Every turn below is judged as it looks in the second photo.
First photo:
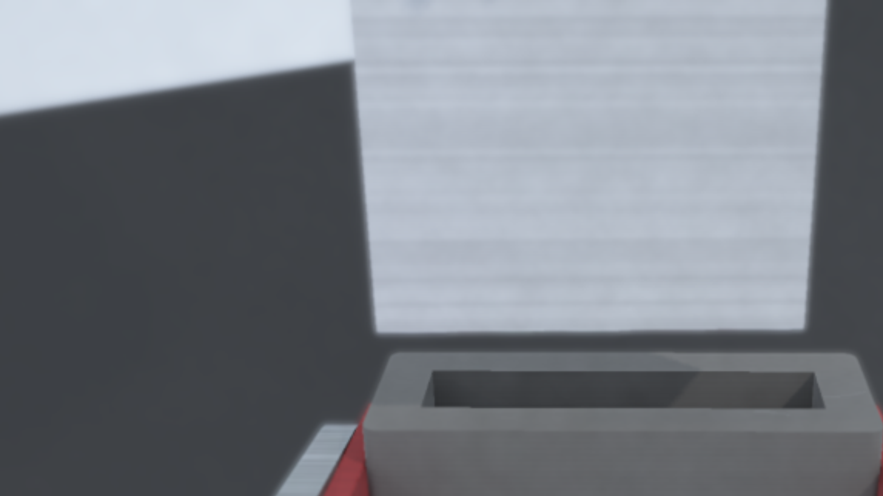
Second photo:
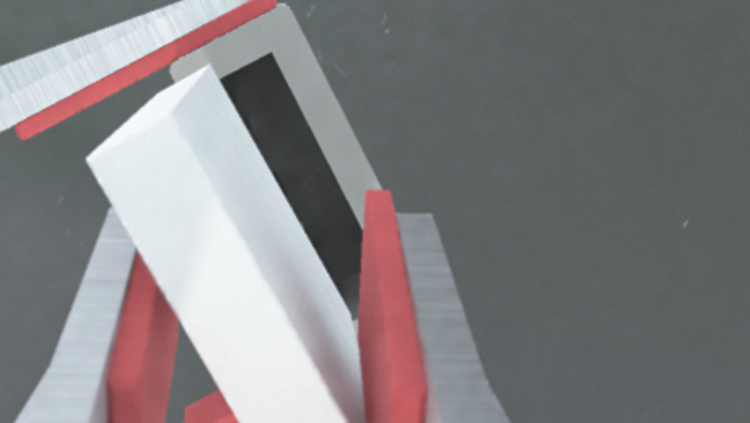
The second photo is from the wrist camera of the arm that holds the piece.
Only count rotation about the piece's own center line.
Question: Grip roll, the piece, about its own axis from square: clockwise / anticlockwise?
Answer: Anticlockwise
